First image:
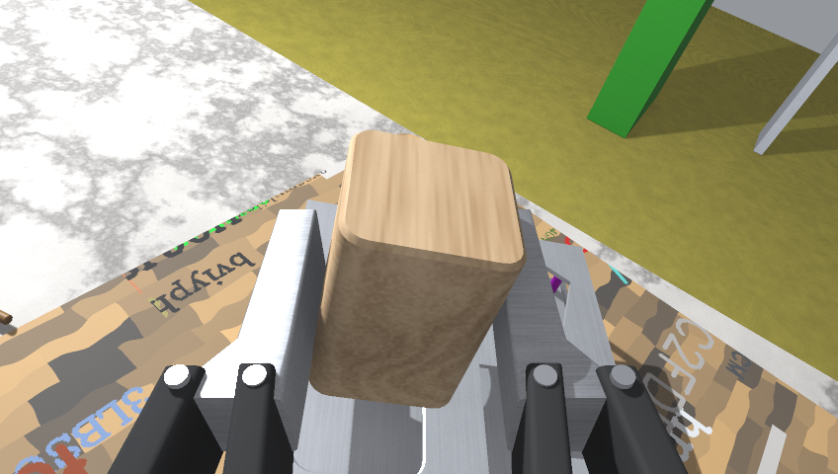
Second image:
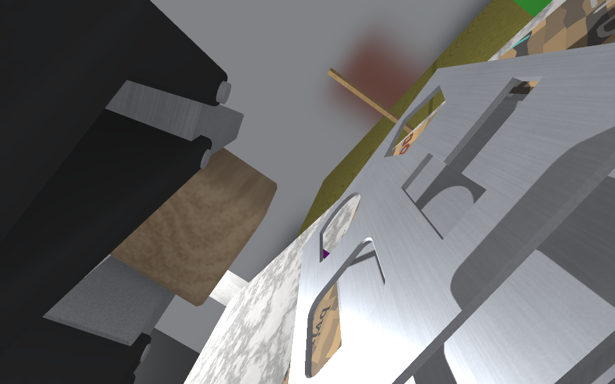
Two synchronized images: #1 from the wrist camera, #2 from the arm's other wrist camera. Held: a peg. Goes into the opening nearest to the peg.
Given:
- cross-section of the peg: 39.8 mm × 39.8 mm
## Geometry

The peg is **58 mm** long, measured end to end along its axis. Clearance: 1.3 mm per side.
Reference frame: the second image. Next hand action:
It's lined up and straight, so guide it straight in.
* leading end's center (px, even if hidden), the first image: (383, 342)
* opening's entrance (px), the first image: (362, 412)
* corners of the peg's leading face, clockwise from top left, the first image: (326, 283), (443, 301), (448, 408), (309, 391)
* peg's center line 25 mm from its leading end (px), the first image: (402, 287)
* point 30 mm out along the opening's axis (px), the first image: (378, 363)
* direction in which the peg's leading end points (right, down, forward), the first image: [-0.24, 0.70, 0.68]
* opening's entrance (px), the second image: (340, 300)
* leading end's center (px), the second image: (242, 241)
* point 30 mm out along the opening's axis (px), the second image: (271, 257)
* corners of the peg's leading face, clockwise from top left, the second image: (278, 184), (263, 219), (198, 311), (228, 256)
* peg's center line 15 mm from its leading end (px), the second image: (206, 217)
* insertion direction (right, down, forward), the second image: [0.82, 0.55, 0.13]
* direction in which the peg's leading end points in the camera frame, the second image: [0.82, 0.56, 0.13]
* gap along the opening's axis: 41 mm
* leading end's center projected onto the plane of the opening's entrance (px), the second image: (339, 301)
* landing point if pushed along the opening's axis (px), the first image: (360, 411)
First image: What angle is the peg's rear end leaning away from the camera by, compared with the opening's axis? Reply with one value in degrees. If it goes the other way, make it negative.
0
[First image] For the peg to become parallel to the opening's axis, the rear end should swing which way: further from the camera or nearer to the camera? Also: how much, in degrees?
0°
